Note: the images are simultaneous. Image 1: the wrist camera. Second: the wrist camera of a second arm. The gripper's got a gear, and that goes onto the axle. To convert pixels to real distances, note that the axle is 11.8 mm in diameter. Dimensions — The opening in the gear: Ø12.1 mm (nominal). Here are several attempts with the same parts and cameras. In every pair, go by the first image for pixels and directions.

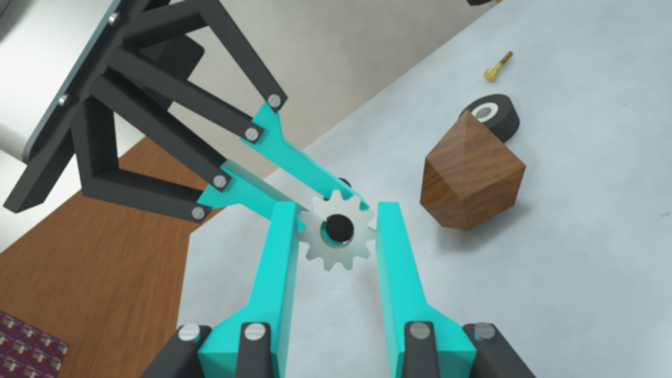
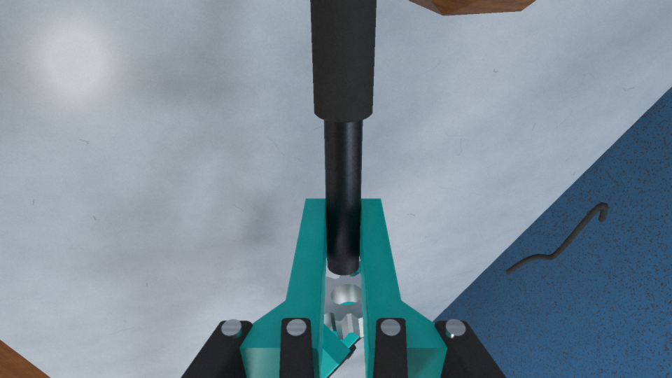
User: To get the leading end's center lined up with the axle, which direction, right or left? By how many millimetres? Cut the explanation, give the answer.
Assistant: right, 1 mm

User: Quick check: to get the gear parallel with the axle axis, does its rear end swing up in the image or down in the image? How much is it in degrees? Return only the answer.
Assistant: down, 7.3°

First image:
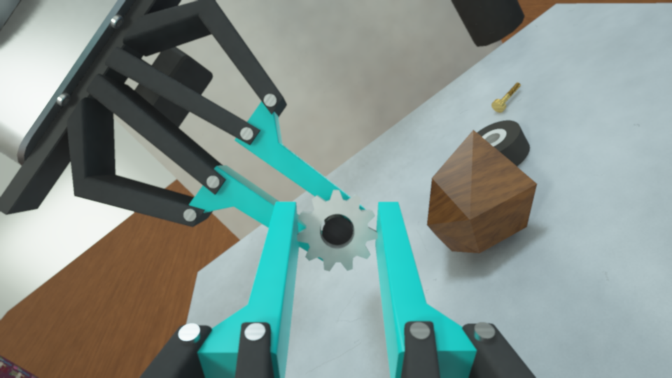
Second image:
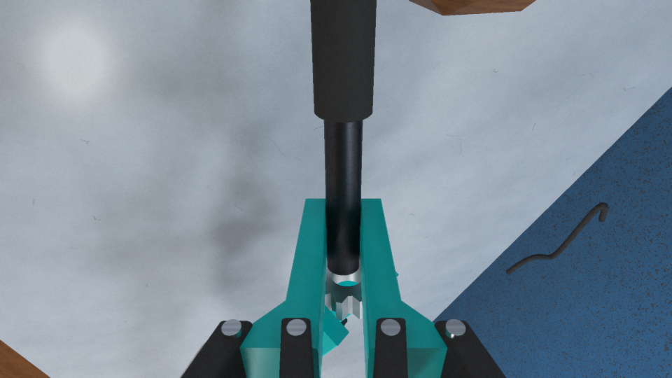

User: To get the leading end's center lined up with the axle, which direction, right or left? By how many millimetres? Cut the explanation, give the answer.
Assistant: 0 mm

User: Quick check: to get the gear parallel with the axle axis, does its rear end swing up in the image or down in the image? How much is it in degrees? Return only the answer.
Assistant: down, 0.1°

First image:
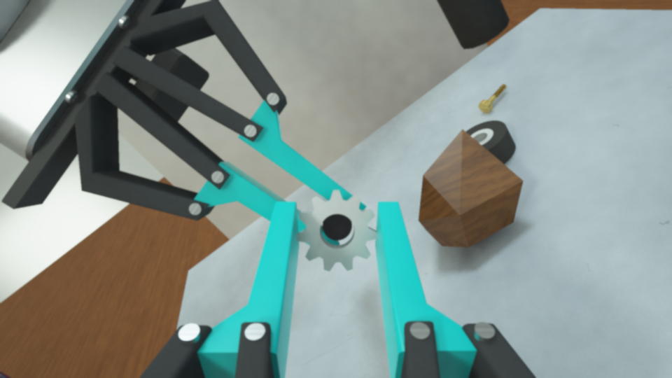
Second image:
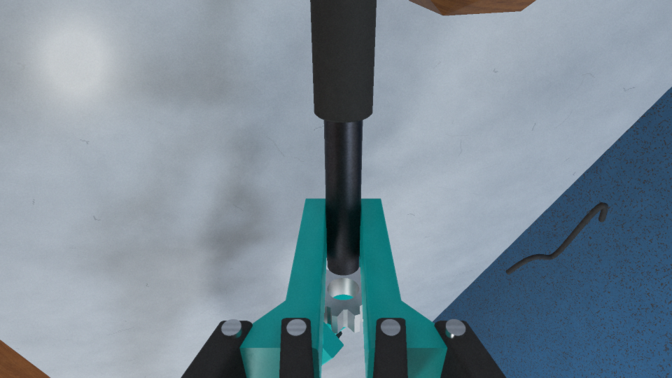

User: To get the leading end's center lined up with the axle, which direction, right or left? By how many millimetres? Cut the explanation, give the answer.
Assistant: 0 mm

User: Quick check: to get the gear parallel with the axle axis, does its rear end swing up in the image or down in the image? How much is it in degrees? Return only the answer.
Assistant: 0.0°

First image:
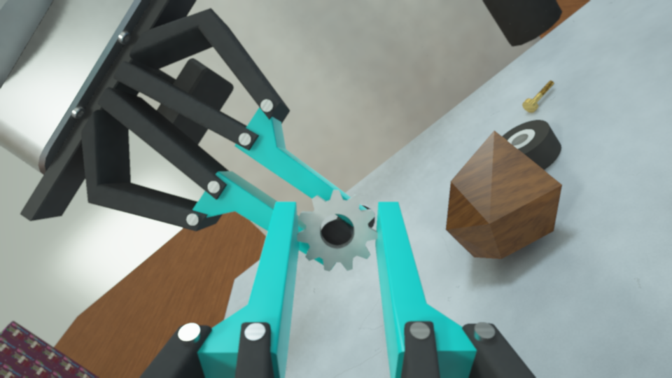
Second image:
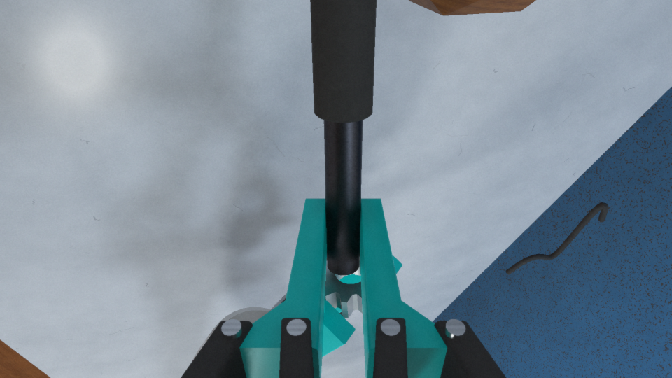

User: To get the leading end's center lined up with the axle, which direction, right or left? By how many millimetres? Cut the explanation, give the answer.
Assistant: left, 1 mm

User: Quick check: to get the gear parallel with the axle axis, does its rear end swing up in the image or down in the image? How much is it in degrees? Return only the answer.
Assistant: up, 1.1°

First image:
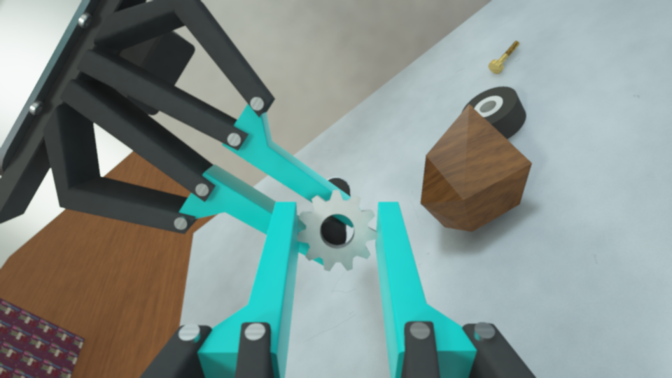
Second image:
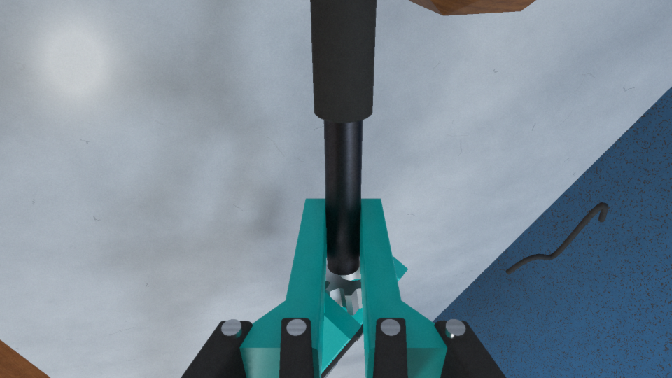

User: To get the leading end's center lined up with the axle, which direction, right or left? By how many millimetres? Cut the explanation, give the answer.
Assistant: left, 2 mm

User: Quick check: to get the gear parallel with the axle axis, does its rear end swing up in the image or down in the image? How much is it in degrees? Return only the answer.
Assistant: down, 8.4°

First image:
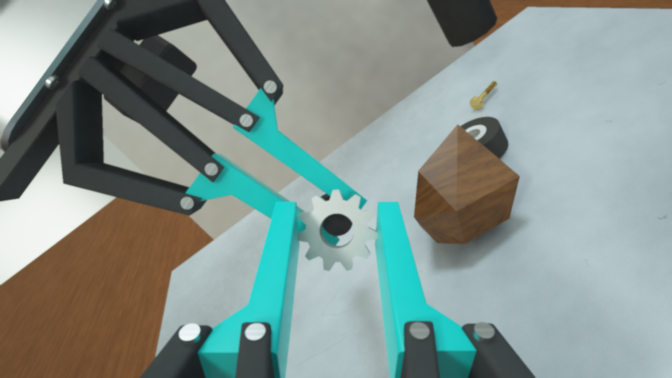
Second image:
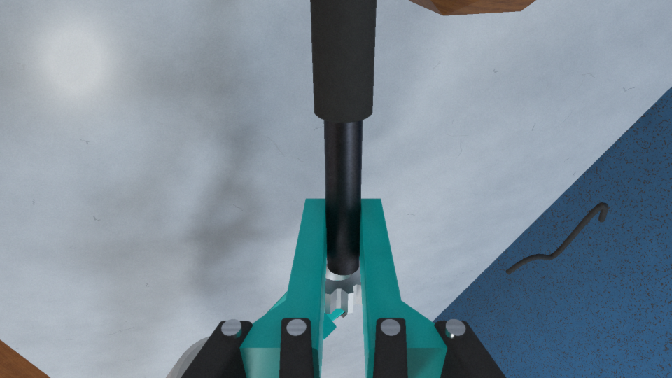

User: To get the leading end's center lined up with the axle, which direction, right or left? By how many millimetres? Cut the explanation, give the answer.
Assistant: 0 mm

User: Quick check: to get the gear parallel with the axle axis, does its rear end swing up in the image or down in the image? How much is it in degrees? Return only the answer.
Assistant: down, 2.4°
